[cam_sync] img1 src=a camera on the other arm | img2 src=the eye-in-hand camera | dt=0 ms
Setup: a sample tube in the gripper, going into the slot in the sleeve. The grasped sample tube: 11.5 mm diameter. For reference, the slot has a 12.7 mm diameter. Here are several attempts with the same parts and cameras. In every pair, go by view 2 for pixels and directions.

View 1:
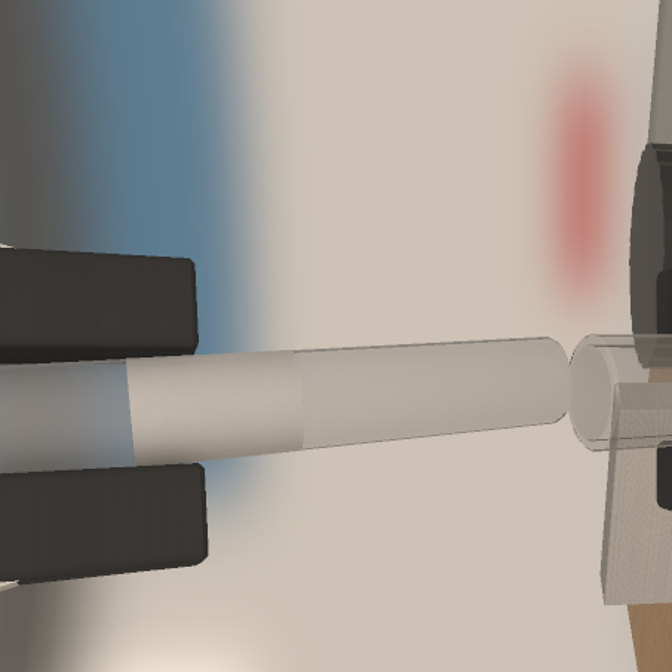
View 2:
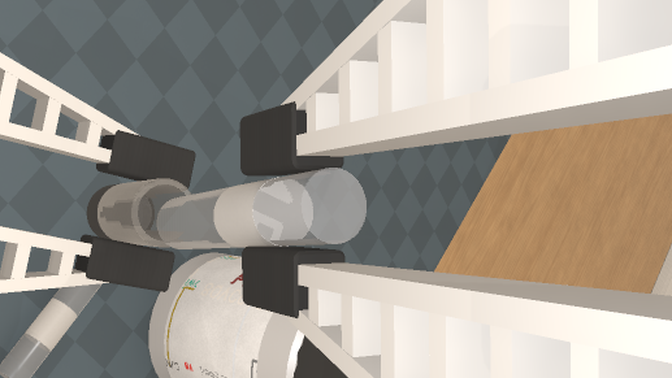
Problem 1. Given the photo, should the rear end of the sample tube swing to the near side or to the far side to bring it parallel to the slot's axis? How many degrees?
near side, 1 degree

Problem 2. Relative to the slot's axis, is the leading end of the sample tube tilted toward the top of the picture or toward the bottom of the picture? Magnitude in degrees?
down, 3 degrees

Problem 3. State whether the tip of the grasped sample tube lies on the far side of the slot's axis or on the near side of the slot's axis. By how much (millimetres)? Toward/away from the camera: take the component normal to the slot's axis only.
far side, 2.1 mm
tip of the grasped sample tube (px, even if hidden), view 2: (179, 223)

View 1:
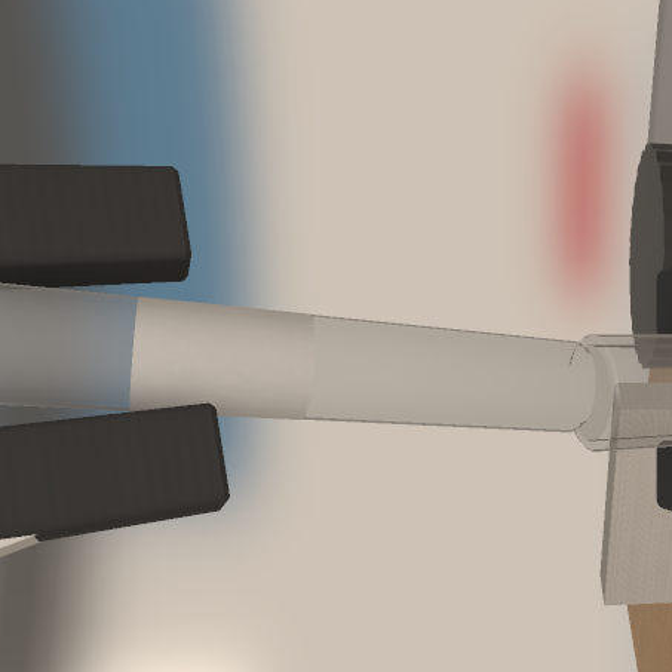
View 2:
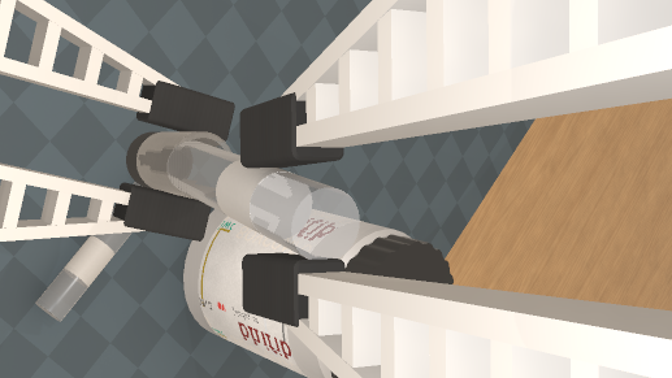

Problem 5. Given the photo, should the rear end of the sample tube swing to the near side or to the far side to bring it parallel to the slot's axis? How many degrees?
near side, 1 degree

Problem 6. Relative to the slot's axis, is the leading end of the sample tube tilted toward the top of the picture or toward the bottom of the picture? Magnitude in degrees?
up, 6 degrees

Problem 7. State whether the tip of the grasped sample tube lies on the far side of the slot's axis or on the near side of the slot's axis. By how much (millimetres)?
near side, 4.0 mm
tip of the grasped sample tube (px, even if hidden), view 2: (190, 166)

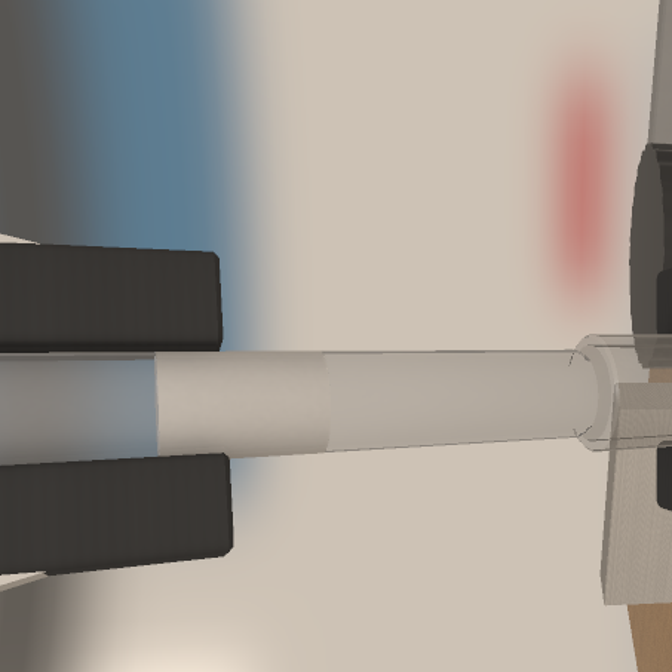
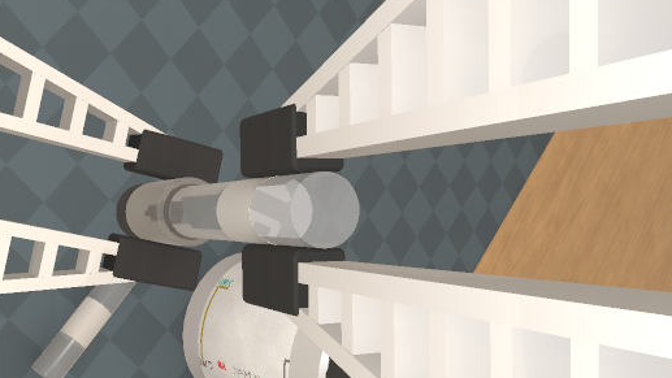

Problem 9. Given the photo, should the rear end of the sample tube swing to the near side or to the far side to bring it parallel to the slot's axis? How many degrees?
0 degrees

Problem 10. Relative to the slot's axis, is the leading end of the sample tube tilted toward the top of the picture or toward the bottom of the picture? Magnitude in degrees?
0 degrees

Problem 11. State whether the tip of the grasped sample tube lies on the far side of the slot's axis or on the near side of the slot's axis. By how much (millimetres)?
0.0 mm
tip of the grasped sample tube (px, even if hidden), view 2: (192, 211)
